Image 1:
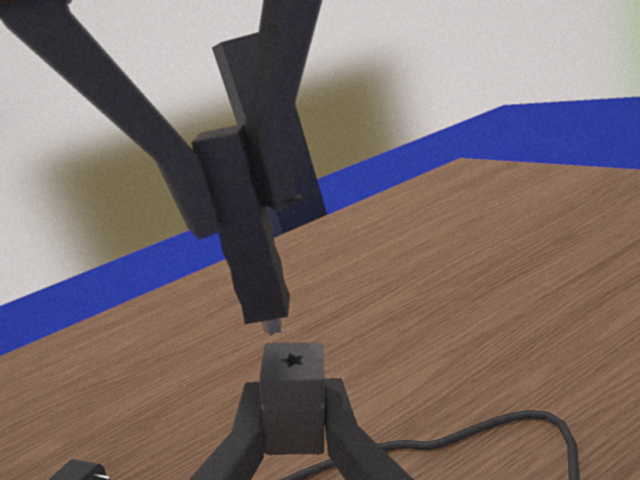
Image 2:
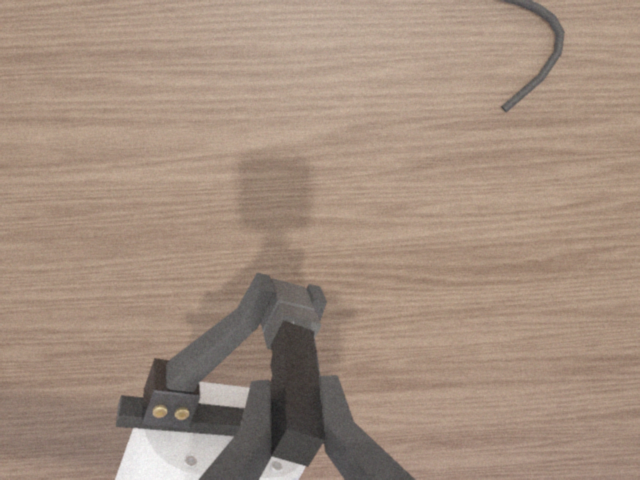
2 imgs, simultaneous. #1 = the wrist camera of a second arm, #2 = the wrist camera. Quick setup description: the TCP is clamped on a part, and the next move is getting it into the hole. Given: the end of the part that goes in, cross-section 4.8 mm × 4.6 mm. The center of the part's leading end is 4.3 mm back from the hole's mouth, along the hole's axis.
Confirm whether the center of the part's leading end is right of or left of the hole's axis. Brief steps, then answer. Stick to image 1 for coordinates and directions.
Leading end at (274, 330), hole at (292, 360)
Gap along the axis ≈ 4.3 mm
Pushed straight in, it lands at (274, 345)
Its miss has a component of 17.6 px left
Scale that way ≈ 4.13 px/mm
Offset = 17.6 / 4.13 = 4.3 mm
Answer: left

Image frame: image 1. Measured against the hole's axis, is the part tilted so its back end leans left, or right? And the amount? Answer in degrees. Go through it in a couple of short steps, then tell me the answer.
Leading end at (274, 330)
30 mm back along its center line: (242, 218)
If it were straight, that would be at (268, 215)
The difference has a component of 26.4 px left
At about 4.53 px/mm, that's 26.4 / 4.53 = 5.8 mm
Its back end leans asin(5.8 / 30) = 11° that way, so its leading end points right
Answer: left, 11°

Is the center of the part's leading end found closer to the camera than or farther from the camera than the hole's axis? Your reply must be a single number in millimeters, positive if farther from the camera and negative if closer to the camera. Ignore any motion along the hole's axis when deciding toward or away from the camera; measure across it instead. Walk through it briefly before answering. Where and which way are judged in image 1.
Image 1: leading end at (274, 330), hole at (292, 360)
Image 2: leading end at (291, 326), hole at (294, 336)
Let g be the gap along the axis, d the offset away from image 1's camera, and s the offset to the right in image 1
s ≈ -4.3 mm
In image 1 it looks 7.3 mm out along the axis: 0.8 g + 0.59 d + 0.01 s = 7.3
In image 2 it looks -3.1 mm out along the axis: 0.66 g - 0.62 d + 0.43 s = -3.1
Solving: g = 4.3 mm, d = 6.6 mm
Answer: 6.6
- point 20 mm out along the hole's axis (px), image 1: (290, 285)
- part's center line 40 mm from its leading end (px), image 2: (296, 418)
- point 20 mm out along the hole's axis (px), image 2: (308, 378)
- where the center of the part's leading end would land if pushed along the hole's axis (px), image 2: (289, 318)
